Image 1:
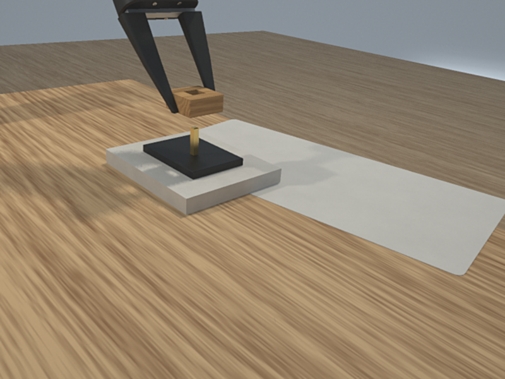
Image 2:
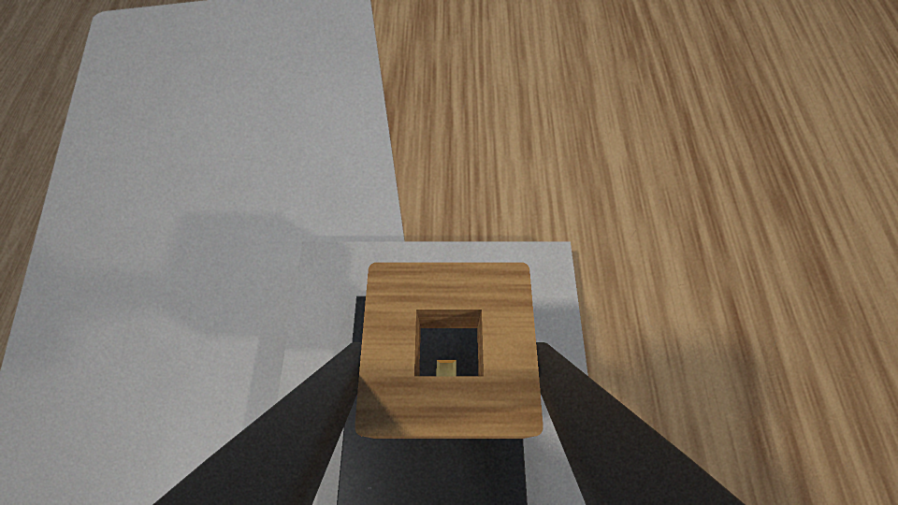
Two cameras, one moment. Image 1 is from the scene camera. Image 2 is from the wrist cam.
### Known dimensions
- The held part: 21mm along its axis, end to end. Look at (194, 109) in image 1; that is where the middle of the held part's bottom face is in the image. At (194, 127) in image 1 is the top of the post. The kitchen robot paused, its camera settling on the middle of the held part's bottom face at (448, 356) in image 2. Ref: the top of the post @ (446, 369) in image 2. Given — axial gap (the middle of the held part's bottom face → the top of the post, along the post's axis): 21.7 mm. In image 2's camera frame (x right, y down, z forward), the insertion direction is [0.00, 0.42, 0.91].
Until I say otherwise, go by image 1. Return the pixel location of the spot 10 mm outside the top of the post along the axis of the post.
(194, 119)
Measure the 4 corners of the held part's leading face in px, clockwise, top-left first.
(165, 107), (198, 101), (223, 111), (189, 118)
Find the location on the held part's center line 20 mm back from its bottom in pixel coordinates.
(194, 92)
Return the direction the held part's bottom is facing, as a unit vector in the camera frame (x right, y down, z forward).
[-0.07, 0.90, 0.43]
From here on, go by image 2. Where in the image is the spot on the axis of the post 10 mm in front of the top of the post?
(446, 364)
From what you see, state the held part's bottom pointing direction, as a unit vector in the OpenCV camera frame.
[0.00, 0.42, 0.91]
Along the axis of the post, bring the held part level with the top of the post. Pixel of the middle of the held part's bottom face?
(448, 368)
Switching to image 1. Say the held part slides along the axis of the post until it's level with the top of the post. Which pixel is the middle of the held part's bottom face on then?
(194, 127)
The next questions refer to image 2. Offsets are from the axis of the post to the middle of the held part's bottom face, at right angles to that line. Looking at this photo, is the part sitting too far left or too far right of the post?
It's sitting too far right.
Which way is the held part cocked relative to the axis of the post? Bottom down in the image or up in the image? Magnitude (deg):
0°
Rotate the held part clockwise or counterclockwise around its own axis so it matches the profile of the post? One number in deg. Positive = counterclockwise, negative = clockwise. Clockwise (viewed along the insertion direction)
0
